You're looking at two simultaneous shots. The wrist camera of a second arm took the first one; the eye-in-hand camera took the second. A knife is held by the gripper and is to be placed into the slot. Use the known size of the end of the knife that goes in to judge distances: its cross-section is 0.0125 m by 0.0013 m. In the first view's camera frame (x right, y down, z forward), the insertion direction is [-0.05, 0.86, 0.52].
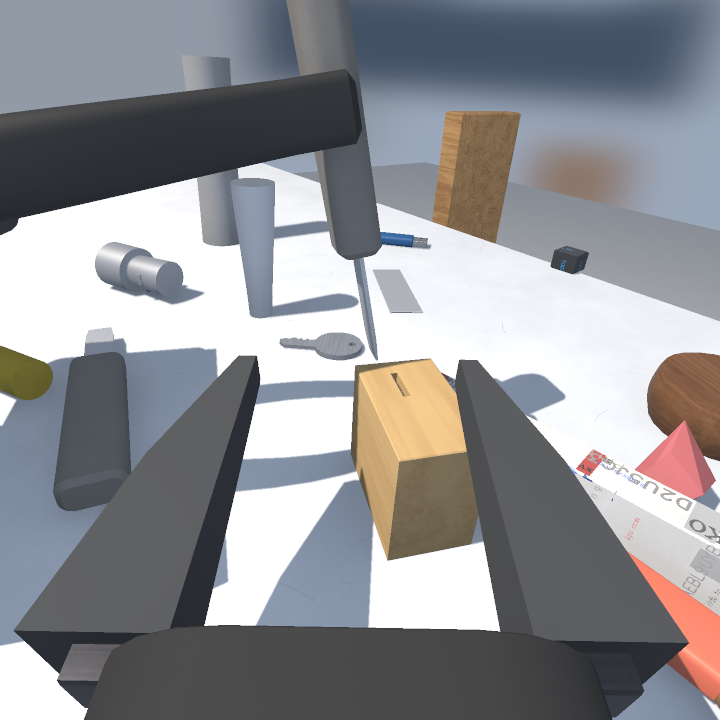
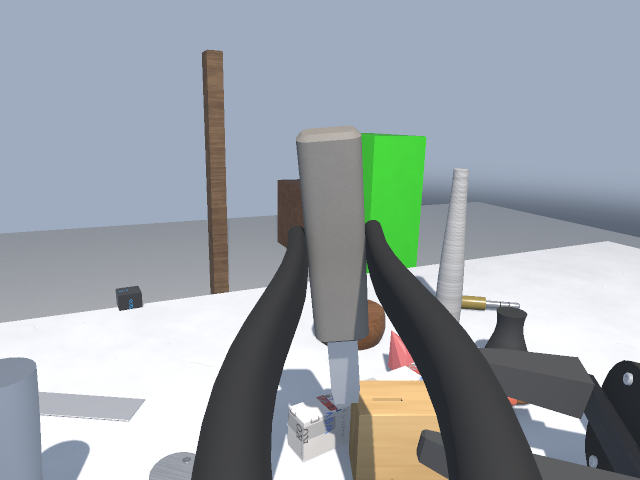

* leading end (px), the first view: (373, 354)
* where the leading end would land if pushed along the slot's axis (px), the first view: (373, 355)
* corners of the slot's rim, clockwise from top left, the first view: (390, 373), (397, 372), (410, 395), (403, 396)
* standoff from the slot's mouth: 0.7 mm
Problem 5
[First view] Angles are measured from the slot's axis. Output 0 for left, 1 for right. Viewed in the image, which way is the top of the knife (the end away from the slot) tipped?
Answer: 0
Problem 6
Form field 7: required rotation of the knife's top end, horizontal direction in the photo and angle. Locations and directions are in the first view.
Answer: Right, 11.9°
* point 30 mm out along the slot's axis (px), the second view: (391, 339)
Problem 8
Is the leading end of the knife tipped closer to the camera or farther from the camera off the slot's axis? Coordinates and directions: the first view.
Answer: closer
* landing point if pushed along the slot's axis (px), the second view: (346, 404)
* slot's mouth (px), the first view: (400, 384)
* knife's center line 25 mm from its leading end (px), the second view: (343, 358)
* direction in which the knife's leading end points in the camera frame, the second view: [0.08, 0.90, 0.42]
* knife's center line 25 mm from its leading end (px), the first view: (362, 288)
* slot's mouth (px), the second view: (387, 399)
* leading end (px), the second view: (346, 403)
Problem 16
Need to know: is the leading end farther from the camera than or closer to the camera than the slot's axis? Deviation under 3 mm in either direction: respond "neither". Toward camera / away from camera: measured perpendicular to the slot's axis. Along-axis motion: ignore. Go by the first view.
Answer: farther
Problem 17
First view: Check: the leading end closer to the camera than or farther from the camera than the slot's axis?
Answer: farther
